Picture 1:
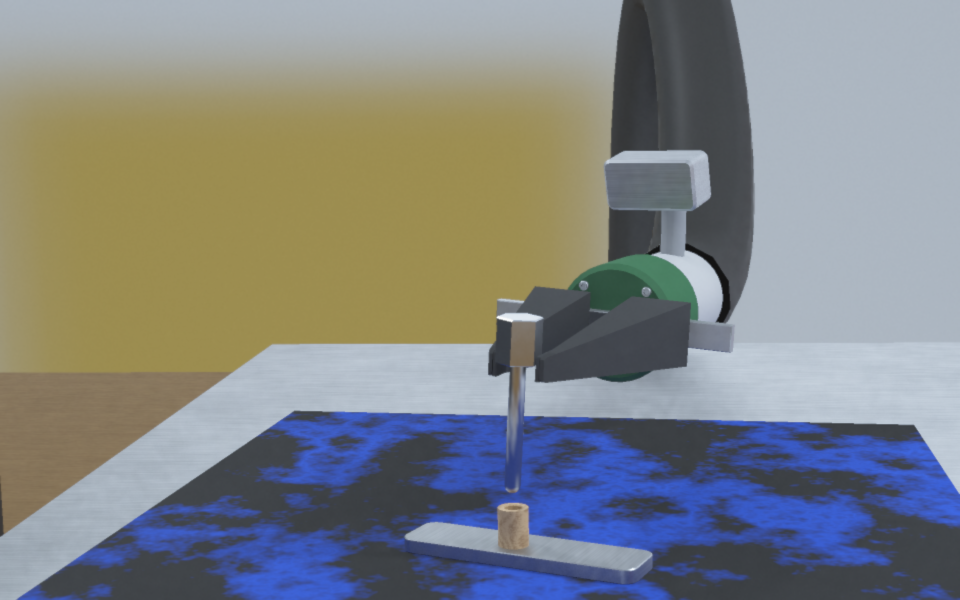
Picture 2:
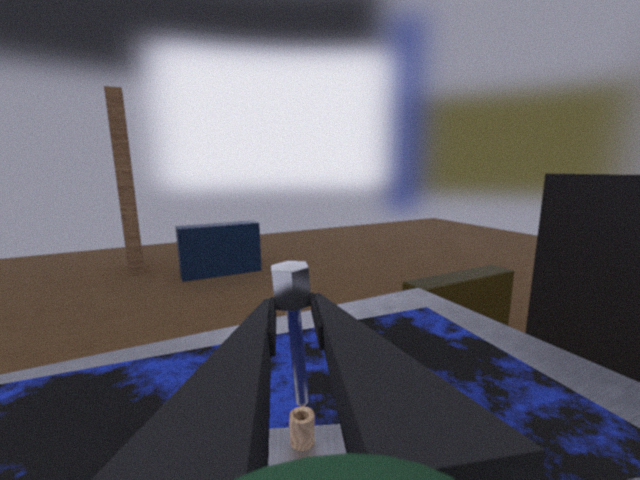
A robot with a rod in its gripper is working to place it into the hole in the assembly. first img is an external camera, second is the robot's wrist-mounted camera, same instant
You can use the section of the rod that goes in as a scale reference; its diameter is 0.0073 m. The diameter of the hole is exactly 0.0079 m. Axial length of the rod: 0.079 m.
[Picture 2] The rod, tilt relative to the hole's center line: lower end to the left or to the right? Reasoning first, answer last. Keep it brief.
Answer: Lower end at (302, 404)
50 mm back along its center line: (294, 319)
If it were straight, that would be at (300, 319)
The difference has a component of 6.1 px to the left
At about 1.96 px/mm, that's 6.1 / 1.96 = 3.1 mm
Its tail end leans asin(3.1 / 50) = 4° that way, so its lower end points to the right
=> right
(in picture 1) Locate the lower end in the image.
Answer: (512, 492)
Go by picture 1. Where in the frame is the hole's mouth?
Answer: (513, 507)
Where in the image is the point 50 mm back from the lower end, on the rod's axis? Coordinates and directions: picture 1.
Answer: (517, 381)
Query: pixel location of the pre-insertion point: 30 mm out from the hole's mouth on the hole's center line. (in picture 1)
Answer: (512, 440)
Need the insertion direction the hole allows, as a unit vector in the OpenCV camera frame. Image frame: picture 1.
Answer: [0.01, 0.99, 0.13]
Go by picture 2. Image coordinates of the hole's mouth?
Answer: (301, 414)
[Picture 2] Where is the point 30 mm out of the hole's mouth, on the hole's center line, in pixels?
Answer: (300, 365)
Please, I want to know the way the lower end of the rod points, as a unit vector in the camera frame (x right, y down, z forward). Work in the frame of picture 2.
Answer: [0.07, 0.97, 0.22]
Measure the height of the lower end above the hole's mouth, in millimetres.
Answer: 6.5 mm
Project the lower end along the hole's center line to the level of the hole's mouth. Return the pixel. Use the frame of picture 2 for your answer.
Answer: (302, 415)
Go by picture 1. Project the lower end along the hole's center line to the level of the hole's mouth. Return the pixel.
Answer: (512, 506)
